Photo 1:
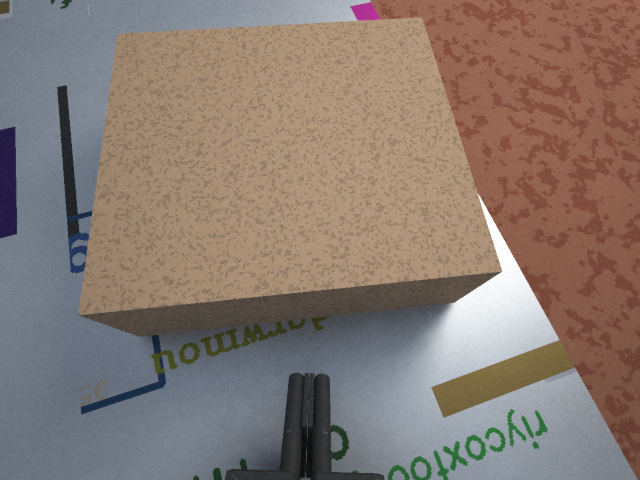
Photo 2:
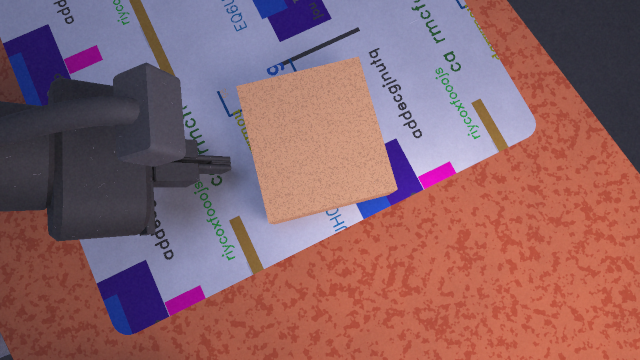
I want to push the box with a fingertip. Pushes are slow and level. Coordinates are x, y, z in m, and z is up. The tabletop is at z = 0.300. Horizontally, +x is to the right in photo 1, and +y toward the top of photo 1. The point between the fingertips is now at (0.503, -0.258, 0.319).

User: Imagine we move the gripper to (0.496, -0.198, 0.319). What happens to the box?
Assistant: It slides along with almost no turn.
